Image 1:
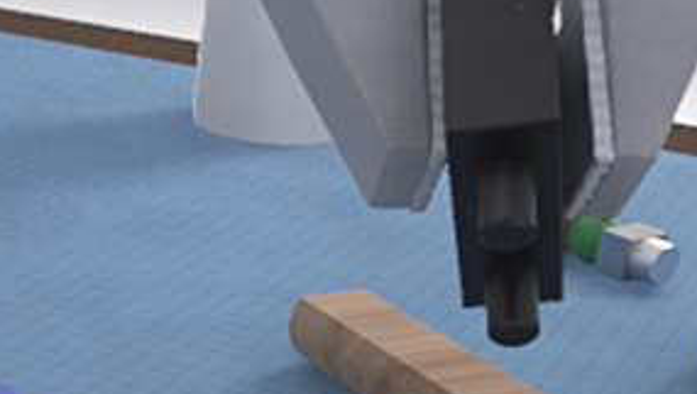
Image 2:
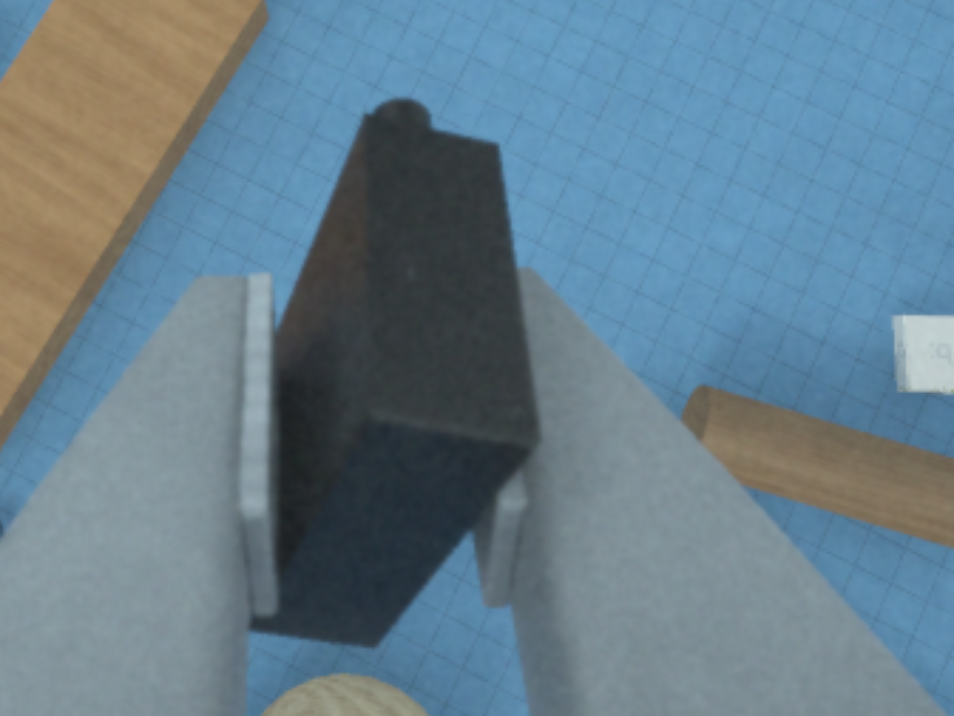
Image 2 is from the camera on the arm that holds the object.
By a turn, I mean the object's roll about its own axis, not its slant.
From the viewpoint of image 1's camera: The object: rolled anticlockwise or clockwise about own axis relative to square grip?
Anticlockwise
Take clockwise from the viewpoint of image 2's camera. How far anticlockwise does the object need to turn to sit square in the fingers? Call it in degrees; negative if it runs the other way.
17
